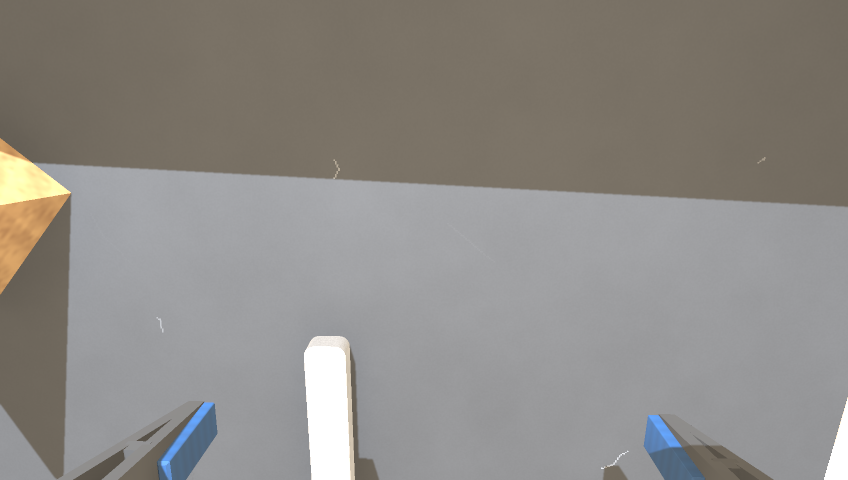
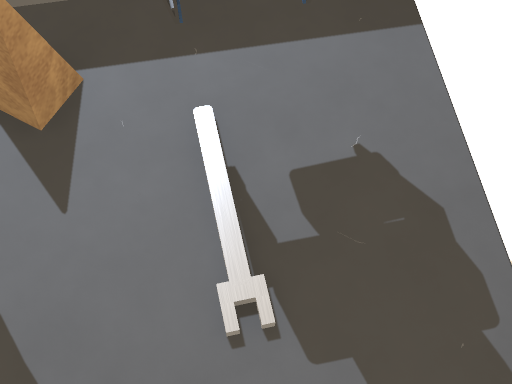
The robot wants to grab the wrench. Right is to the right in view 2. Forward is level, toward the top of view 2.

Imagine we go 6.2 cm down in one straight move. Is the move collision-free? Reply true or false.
true
